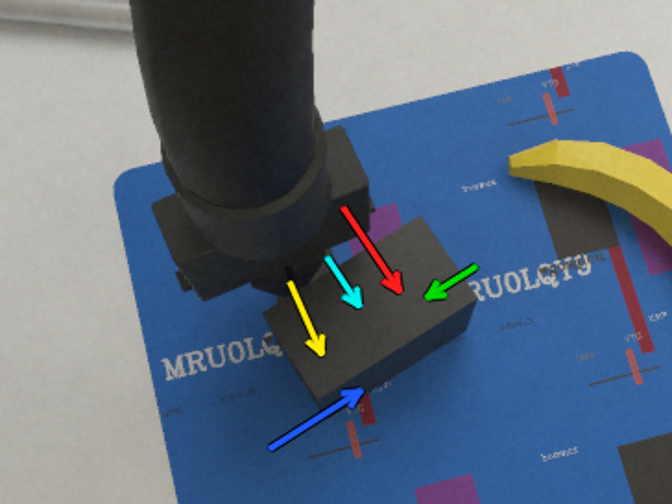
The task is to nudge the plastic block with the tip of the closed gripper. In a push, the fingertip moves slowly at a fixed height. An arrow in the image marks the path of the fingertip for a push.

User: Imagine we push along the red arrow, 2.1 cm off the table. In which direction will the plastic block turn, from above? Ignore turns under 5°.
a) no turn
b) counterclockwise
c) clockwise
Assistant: c
